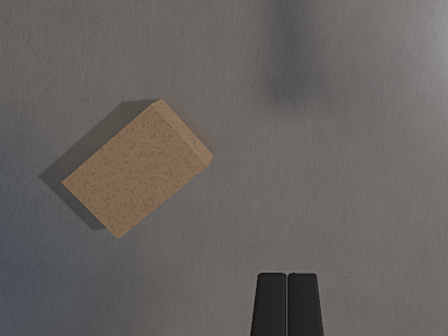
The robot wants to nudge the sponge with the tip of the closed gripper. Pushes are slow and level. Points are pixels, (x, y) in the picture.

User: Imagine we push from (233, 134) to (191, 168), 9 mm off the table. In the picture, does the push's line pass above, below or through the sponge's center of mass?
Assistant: Below it

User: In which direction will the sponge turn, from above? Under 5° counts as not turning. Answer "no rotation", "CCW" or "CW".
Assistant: CW
